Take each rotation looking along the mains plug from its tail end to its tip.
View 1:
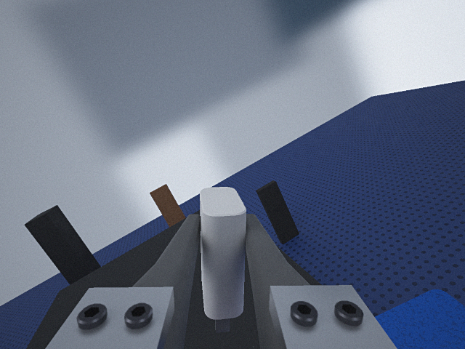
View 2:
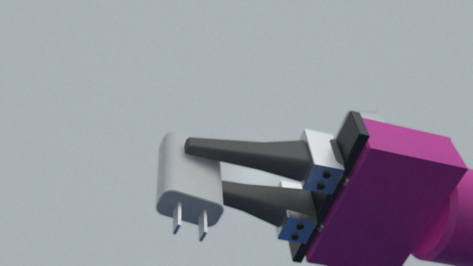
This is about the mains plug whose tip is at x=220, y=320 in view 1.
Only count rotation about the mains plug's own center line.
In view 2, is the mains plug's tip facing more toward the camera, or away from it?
Toward
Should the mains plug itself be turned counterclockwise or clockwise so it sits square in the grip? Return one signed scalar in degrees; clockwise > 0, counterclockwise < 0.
7
